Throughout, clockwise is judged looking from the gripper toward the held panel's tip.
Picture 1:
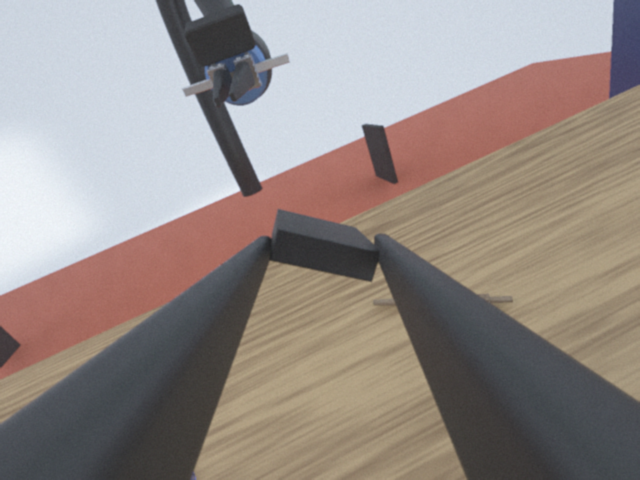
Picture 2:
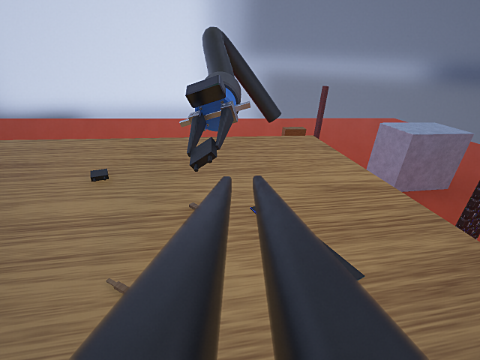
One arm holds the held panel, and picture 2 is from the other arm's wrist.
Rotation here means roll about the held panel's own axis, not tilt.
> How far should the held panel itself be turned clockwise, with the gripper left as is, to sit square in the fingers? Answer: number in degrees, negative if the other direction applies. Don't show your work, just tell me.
-16
